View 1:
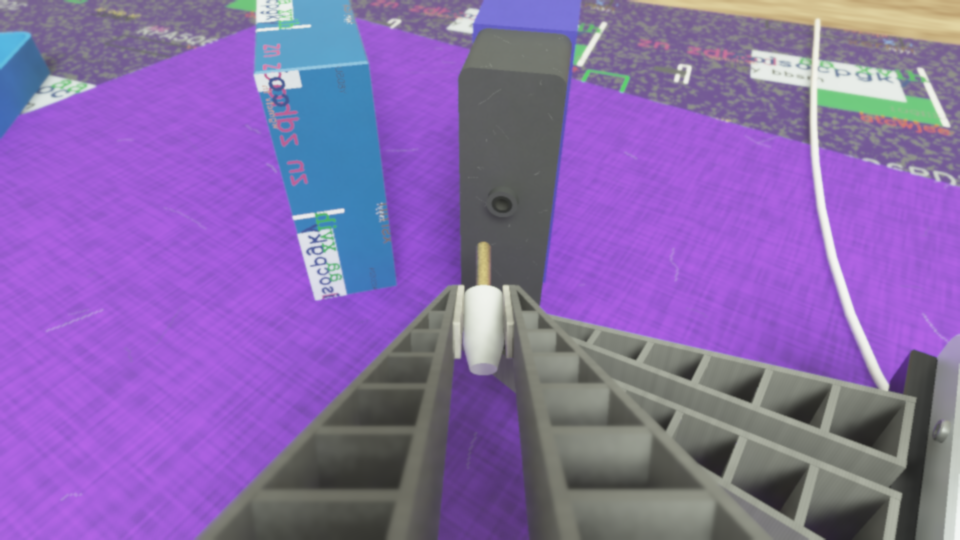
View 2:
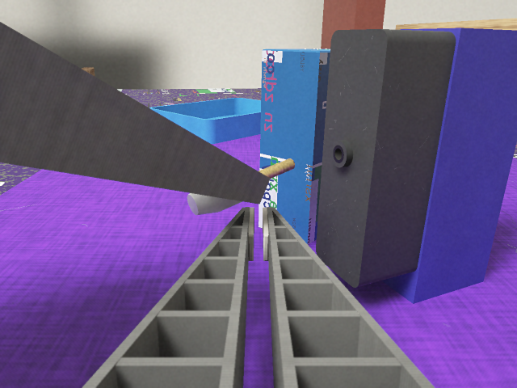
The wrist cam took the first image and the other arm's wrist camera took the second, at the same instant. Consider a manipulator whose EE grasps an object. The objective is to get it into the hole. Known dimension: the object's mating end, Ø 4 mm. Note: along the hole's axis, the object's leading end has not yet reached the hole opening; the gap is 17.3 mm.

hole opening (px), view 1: [501, 204]
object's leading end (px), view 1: [483, 244]
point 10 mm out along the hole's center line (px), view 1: [497, 224]
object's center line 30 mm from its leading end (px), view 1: [483, 334]
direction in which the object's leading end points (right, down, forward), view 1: [0.00, -0.81, 0.59]
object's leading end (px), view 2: [292, 163]
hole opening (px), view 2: [338, 154]
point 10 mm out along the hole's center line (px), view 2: [314, 156]
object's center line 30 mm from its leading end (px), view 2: [219, 193]
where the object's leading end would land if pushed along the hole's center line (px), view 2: [333, 158]
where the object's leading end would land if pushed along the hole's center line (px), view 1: [492, 209]
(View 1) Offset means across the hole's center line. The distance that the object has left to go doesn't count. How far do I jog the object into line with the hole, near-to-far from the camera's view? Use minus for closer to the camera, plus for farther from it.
-2.8 mm
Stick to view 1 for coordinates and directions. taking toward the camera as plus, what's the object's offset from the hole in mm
-2.8 mm
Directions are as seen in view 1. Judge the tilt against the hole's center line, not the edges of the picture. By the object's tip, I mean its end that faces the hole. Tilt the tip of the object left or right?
Right
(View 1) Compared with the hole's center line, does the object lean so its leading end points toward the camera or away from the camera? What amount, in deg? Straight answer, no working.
toward, 10°
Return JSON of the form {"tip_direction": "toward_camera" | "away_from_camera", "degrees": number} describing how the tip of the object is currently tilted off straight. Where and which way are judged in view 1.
{"tip_direction": "toward_camera", "degrees": 10}
